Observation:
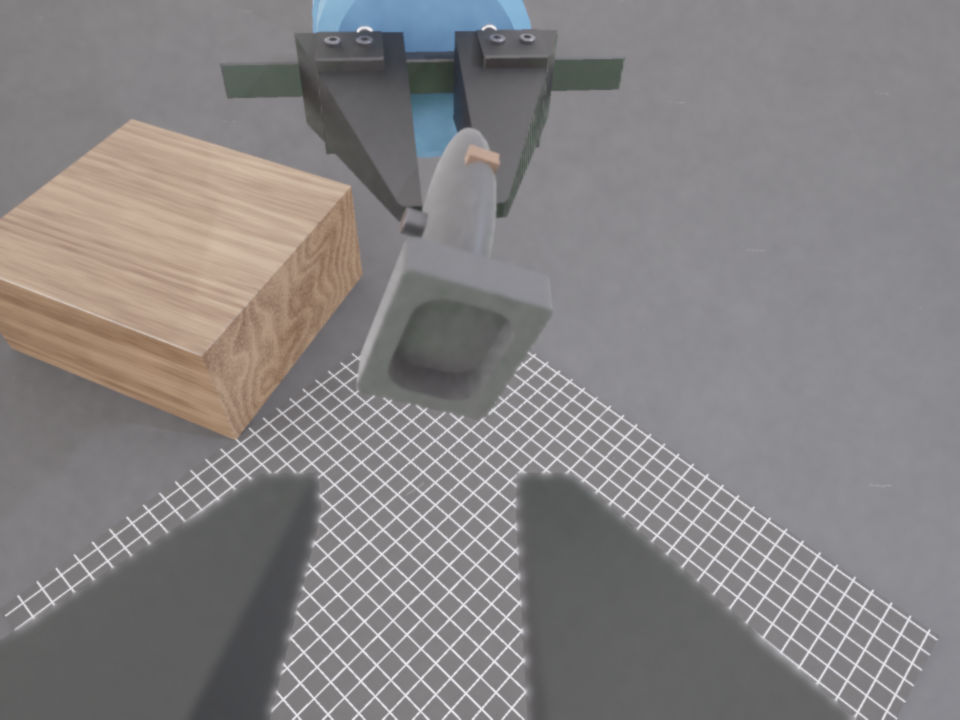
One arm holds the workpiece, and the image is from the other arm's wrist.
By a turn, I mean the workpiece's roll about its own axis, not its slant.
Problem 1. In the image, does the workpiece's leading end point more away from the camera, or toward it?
toward
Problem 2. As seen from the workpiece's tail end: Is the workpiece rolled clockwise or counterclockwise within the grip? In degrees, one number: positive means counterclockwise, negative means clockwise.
+18
